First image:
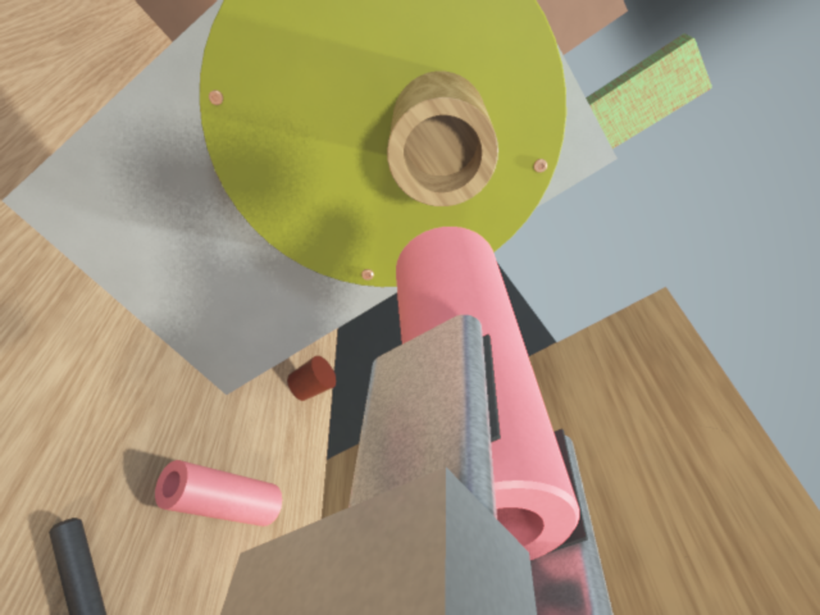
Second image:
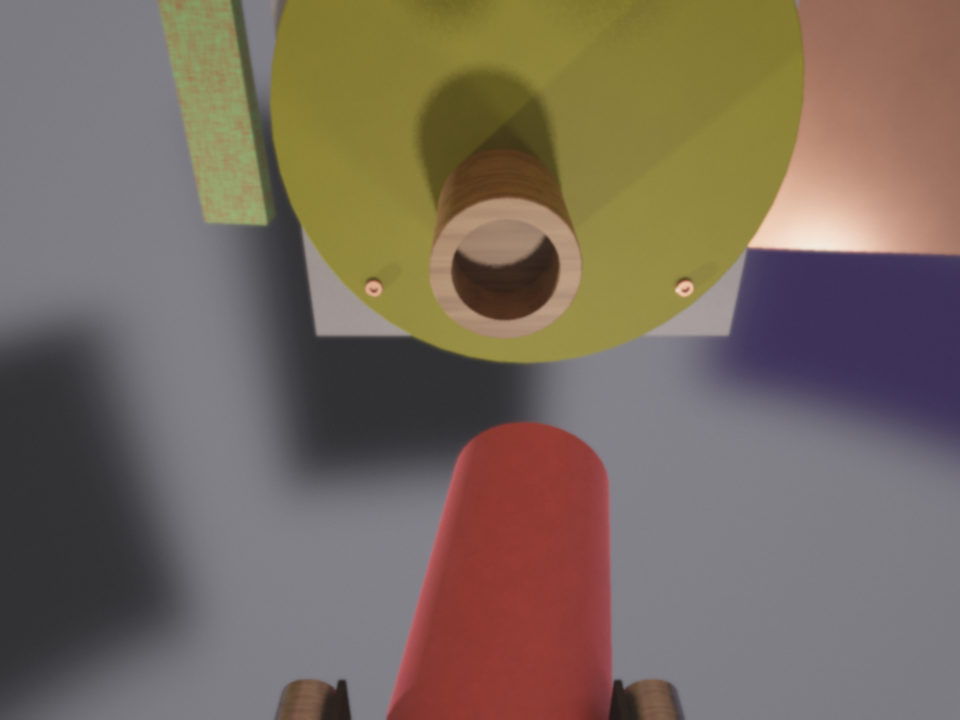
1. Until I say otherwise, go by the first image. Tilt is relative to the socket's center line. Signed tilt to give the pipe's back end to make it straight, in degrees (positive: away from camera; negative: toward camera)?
-7.3°
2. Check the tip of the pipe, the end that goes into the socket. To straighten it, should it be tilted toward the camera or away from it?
Away from it
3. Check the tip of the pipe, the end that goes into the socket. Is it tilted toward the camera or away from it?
Toward the camera
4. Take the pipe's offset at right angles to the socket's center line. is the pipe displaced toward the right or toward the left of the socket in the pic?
toward the left
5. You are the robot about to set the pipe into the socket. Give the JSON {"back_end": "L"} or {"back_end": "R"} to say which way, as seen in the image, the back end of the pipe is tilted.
{"back_end": "R"}
